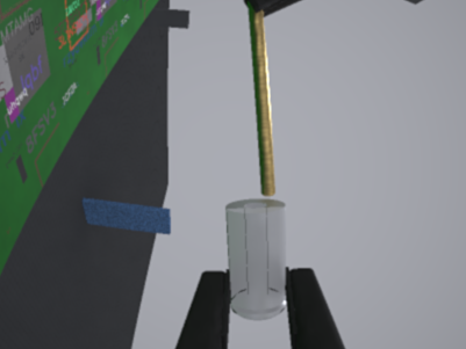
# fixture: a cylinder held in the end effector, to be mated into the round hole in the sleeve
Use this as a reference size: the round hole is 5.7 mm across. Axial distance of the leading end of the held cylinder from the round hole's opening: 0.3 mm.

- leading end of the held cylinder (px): (268, 195)
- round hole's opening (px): (255, 205)
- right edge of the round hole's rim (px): (266, 205)
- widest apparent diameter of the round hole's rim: 22 px
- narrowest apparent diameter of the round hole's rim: 5 px
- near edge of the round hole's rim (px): (255, 208)
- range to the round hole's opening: 10.3 cm
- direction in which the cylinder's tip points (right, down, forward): [0.07, 0.99, 0.15]
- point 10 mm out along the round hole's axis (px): (254, 167)
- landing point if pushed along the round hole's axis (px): (268, 196)
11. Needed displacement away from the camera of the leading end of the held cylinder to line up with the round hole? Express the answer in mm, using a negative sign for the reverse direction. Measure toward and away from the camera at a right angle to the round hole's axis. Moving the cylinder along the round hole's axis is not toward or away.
-10.0
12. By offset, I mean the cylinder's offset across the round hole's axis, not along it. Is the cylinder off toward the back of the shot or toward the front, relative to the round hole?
Toward the back
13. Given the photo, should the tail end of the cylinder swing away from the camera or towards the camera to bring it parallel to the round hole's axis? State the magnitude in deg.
away, 0.3°
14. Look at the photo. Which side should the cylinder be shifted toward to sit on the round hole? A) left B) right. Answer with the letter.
A
